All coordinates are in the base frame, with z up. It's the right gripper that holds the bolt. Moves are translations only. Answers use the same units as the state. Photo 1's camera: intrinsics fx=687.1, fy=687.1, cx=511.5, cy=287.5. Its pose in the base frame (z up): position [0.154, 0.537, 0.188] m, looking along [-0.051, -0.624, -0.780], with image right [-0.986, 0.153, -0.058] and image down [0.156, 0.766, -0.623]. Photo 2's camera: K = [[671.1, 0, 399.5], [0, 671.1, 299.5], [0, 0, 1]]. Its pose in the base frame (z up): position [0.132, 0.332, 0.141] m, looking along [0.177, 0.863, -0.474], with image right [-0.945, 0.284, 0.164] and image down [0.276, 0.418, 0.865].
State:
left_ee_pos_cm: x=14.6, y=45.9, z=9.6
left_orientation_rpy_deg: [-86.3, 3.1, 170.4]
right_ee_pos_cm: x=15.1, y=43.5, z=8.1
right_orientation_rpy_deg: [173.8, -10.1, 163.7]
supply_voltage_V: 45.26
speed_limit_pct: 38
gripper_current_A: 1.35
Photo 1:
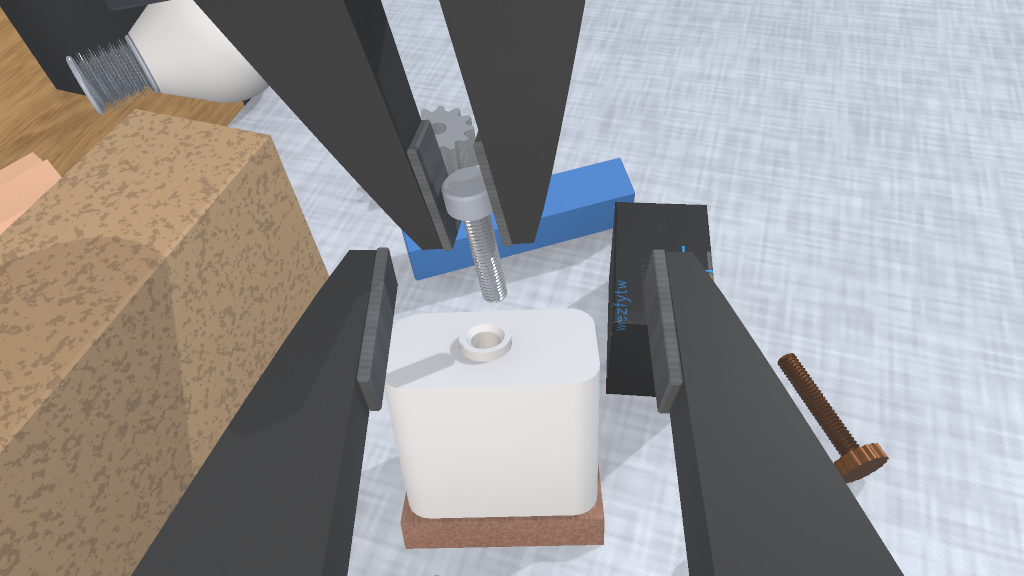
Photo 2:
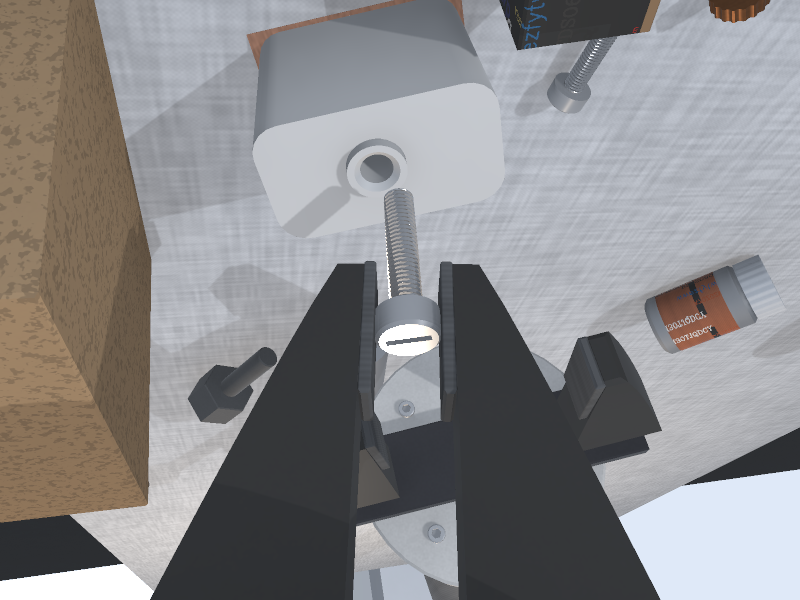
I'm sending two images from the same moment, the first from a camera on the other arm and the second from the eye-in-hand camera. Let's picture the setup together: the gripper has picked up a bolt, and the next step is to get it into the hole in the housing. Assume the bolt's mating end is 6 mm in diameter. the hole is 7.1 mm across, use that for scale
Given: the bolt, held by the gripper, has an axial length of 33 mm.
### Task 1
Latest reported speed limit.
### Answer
38%
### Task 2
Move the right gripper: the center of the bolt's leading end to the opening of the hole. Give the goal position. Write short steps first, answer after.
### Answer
Now at x=15.1, y=43.5, z=8.1
Move by x=0.4, y=0.4, z=-1.1
x: 15.1 + 0.4 = 15.5
y: 43.5 + 0.4 = 43.9
z: 8.1 - 1.1 = 7.0
So: x=15.5, y=43.9, z=7.0
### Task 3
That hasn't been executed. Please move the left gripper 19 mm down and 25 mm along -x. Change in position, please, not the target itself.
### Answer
x=-2.5, y=0.0, z=-1.9
